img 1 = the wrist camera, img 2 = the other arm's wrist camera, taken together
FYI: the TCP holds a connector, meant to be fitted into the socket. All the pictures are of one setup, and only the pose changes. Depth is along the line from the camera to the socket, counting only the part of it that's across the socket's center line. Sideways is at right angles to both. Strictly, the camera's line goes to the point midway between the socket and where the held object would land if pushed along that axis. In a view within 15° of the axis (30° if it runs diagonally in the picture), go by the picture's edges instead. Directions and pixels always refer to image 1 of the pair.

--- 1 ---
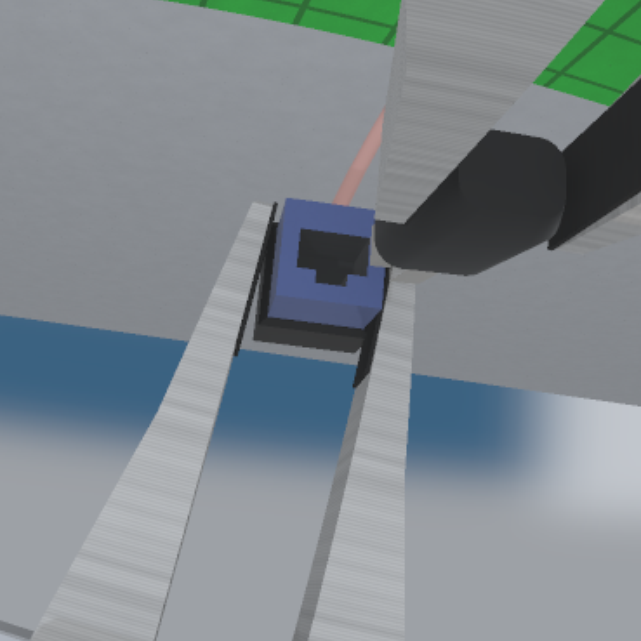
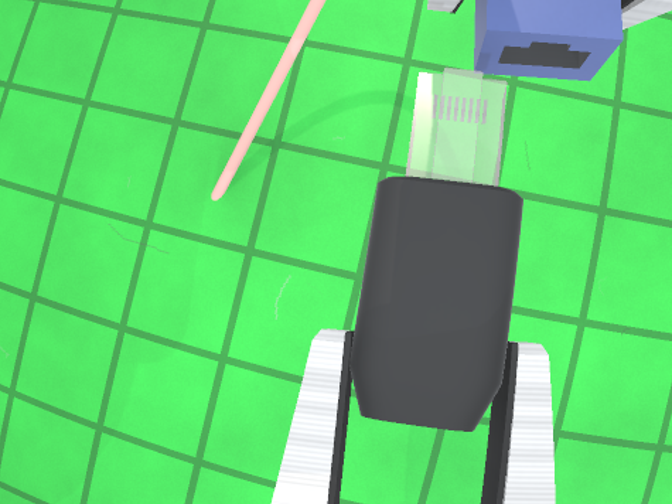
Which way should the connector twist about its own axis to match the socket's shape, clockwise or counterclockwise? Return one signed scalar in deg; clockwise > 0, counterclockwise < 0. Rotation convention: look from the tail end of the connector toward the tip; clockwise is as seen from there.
3
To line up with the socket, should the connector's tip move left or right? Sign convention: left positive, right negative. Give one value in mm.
11.1
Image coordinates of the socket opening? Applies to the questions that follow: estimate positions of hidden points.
[333, 252]

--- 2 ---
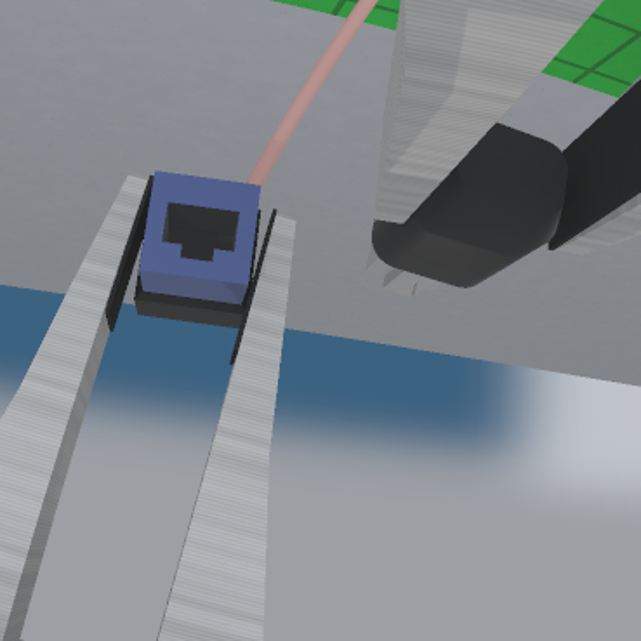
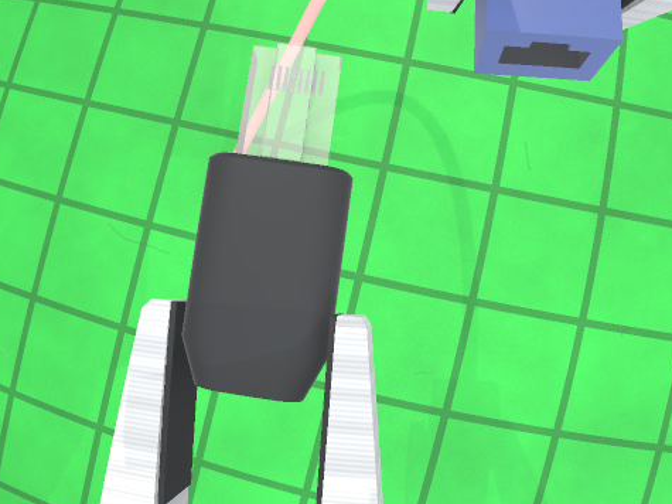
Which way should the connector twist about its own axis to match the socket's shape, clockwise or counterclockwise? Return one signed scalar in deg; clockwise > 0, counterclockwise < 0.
-7
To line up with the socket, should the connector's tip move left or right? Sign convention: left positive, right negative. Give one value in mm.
31.7
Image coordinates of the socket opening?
[200, 226]
